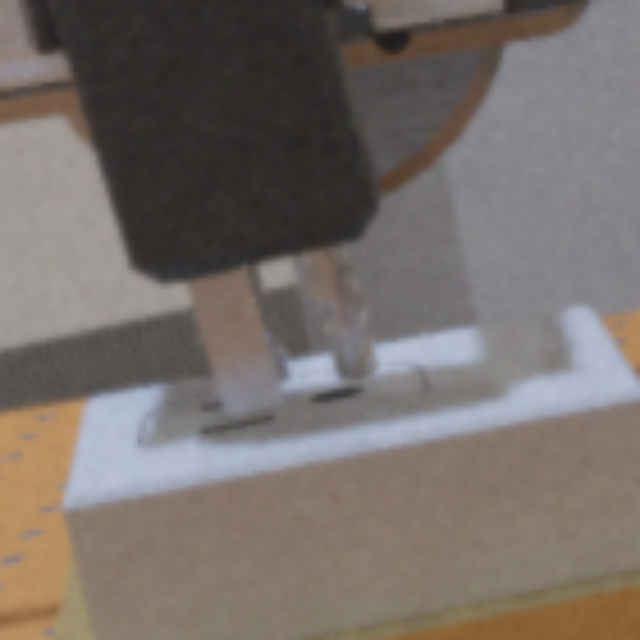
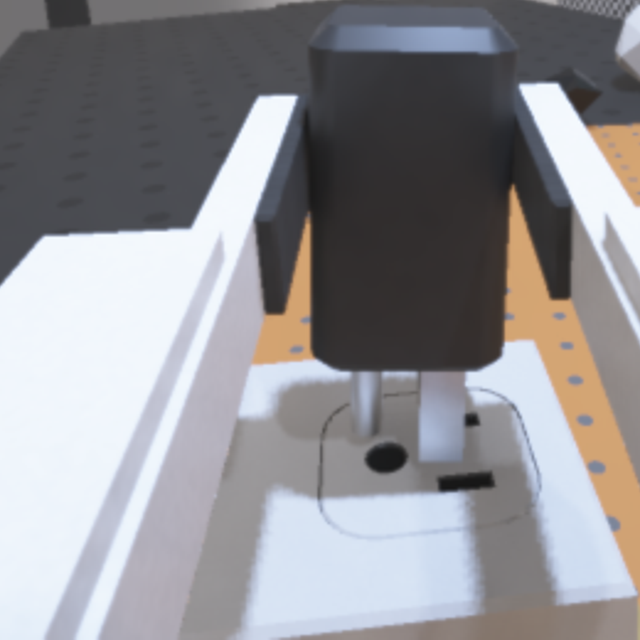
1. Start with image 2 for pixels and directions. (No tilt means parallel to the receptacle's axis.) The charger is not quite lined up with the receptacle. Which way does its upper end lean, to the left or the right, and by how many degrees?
To the right, 3.9°
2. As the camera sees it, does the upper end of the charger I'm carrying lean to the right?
Yes
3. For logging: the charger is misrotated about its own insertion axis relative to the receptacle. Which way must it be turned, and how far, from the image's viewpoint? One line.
counterclockwise 3.5 degrees
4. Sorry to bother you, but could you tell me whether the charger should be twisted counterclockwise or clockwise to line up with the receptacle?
Counterclockwise
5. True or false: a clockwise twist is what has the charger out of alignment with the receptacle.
True
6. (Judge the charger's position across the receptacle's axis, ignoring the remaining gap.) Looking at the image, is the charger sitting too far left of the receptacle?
Yes
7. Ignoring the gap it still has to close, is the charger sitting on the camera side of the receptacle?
No
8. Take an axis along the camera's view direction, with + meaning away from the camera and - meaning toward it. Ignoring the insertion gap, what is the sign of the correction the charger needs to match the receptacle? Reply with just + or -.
-
